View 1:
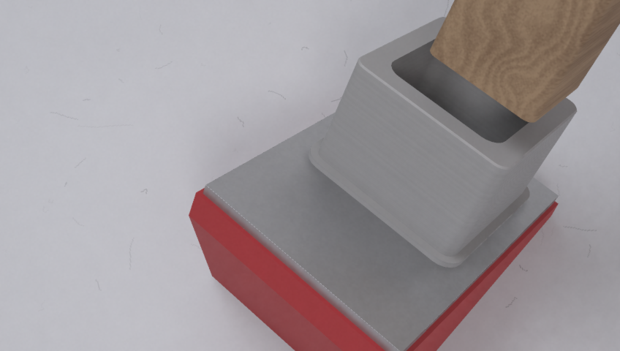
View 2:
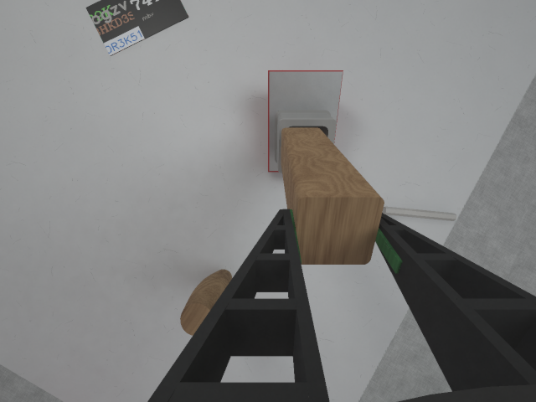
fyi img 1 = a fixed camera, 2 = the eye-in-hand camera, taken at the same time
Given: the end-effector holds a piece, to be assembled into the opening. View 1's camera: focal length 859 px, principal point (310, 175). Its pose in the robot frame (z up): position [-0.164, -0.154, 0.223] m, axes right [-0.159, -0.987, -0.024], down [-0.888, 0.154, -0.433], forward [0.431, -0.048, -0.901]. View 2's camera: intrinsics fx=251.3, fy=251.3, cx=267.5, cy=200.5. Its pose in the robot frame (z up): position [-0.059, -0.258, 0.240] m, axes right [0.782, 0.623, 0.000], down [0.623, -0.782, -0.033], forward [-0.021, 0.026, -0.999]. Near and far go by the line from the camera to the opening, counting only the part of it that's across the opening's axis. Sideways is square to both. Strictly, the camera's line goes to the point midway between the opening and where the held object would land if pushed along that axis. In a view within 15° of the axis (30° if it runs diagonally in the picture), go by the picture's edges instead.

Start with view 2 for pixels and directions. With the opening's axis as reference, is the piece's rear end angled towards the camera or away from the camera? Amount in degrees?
0 deg
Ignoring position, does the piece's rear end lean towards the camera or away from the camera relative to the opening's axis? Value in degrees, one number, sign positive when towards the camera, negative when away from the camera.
0
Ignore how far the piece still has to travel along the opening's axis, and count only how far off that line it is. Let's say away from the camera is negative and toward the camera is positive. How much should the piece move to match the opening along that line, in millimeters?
-5.0 mm
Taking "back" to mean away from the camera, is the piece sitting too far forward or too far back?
too far forward
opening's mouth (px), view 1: (472, 84)
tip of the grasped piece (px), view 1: (506, 68)
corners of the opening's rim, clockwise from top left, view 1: (384, 65), (451, 30), (554, 101), (496, 148)
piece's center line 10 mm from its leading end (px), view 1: (527, 31)
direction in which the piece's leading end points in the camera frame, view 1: [-0.31, 0.71, 0.64]
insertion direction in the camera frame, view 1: [-0.31, 0.71, 0.64]
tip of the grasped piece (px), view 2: (300, 147)
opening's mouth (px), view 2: (306, 147)
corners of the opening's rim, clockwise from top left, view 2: (286, 126), (329, 126), (324, 167), (284, 167)
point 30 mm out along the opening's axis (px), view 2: (312, 159)
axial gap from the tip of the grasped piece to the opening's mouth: 9.7 mm
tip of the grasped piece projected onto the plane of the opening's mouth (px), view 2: (298, 143)
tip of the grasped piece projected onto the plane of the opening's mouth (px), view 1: (486, 102)
